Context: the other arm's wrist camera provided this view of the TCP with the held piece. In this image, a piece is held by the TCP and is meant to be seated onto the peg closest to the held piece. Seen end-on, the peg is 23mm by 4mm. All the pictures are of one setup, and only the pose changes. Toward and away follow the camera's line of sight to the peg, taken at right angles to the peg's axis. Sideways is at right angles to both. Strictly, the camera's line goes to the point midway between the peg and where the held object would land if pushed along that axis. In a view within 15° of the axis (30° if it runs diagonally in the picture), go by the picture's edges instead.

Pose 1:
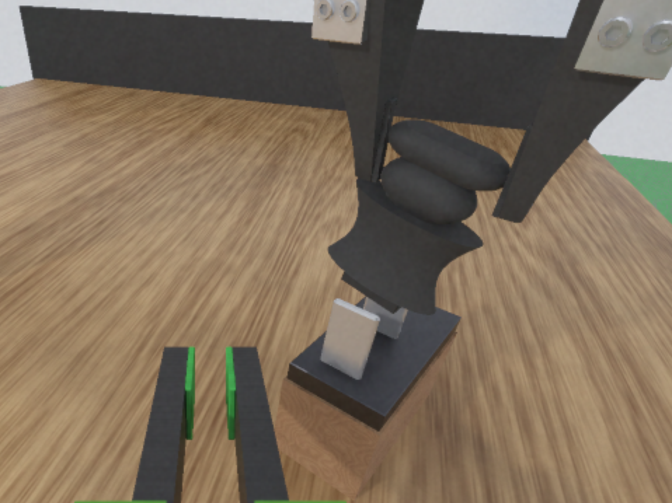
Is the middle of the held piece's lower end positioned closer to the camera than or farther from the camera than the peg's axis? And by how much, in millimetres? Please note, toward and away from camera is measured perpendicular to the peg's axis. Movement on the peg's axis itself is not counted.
0.4 mm closer
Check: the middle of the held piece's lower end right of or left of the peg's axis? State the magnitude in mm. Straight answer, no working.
4.1 mm right
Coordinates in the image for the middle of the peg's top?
(356, 308)

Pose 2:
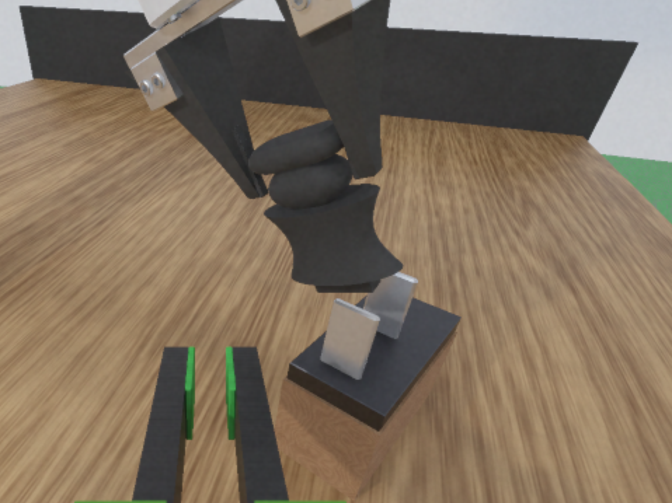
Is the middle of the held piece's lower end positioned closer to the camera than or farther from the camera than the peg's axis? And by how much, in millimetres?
3.5 mm closer
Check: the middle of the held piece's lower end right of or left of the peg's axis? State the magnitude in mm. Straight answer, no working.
5.9 mm left
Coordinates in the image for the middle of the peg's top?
(356, 308)

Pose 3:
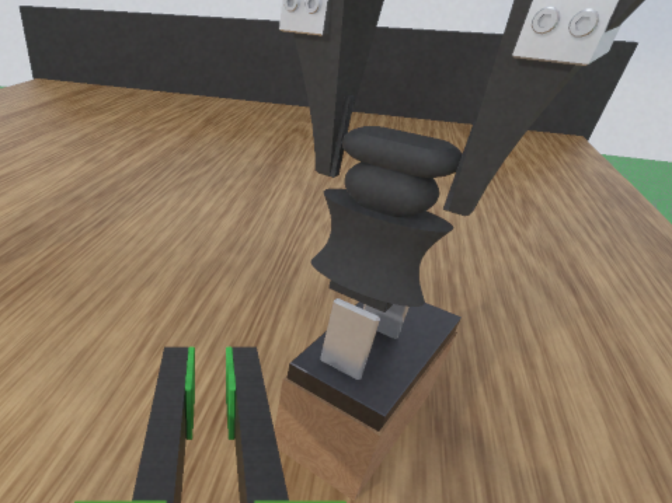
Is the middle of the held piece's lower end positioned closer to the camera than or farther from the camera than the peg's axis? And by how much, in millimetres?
0.0 mm
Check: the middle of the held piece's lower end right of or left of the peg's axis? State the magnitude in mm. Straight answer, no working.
0.0 mm
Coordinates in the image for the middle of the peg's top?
(356, 308)

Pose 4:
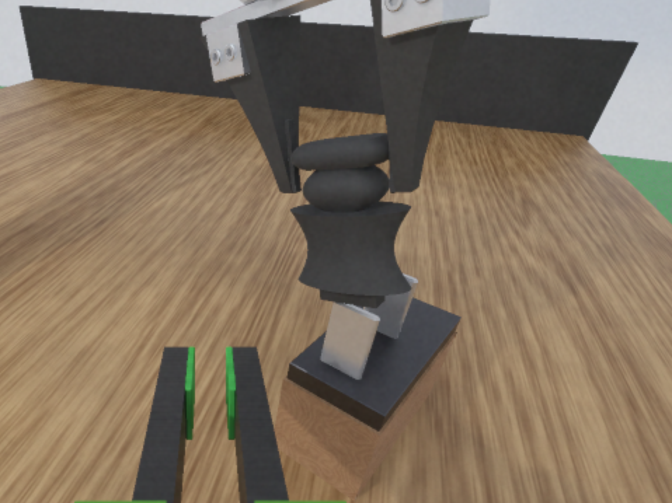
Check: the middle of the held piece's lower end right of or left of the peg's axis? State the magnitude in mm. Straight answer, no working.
3.0 mm left
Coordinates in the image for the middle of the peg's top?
(356, 308)

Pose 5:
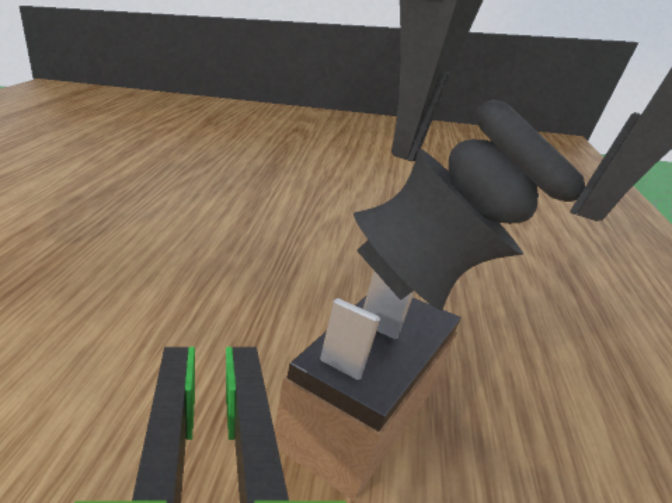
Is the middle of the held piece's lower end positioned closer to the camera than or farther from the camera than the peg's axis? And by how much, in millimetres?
2.5 mm closer
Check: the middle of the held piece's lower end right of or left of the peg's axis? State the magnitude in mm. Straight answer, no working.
5.9 mm right
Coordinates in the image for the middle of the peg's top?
(356, 308)

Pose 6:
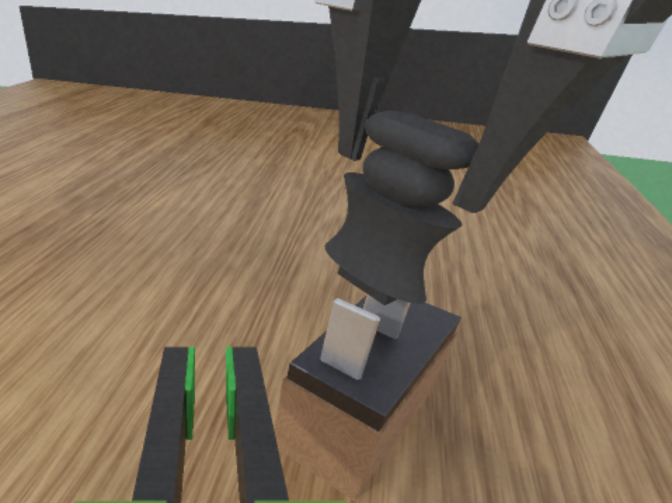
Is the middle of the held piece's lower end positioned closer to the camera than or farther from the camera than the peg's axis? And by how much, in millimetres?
1.5 mm farther
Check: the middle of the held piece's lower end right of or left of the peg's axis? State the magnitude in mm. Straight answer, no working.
1.4 mm right
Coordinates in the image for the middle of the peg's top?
(356, 308)

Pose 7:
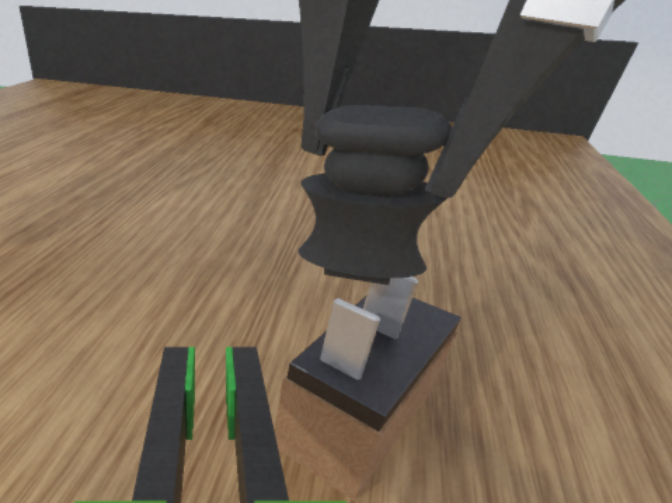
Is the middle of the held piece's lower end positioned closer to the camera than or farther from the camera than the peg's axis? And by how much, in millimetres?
1.4 mm farther
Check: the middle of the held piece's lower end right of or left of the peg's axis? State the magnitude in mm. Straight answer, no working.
3.6 mm left
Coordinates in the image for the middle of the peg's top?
(356, 308)

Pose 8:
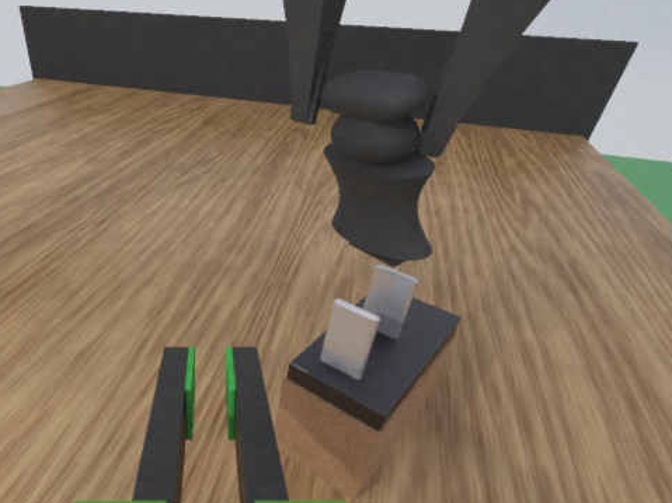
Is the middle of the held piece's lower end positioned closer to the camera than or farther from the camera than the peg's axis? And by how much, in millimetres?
6.2 mm farther
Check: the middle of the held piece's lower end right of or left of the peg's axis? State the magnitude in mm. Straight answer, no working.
2.3 mm right
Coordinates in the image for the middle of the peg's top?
(356, 308)
